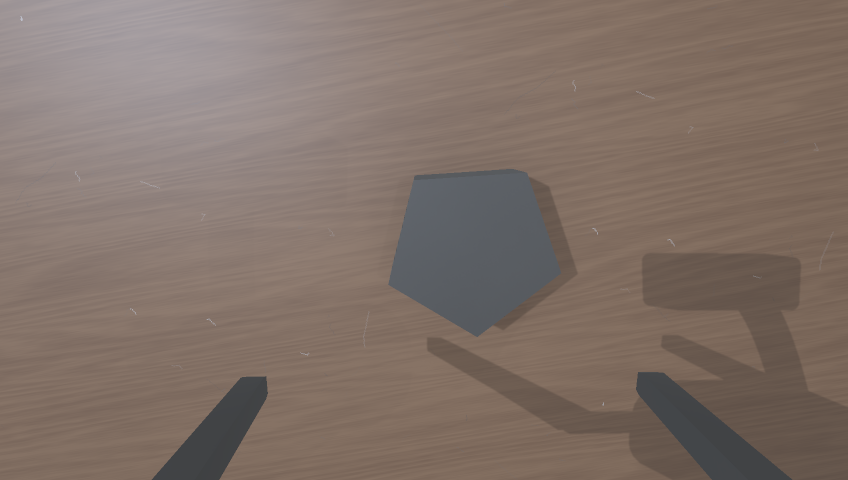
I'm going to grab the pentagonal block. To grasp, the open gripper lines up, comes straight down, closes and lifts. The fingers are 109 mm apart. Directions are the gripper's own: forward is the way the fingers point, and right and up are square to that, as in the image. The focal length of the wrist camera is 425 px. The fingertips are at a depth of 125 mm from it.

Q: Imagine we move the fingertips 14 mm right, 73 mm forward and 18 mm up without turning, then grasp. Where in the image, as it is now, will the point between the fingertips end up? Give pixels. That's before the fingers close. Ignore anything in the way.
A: (471, 258)

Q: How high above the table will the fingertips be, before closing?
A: 15 mm

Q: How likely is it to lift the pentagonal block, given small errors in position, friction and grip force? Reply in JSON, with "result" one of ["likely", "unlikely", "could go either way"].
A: {"result": "likely"}

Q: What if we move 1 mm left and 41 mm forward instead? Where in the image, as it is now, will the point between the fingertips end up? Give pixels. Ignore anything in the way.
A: (441, 324)

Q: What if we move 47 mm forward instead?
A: (443, 319)
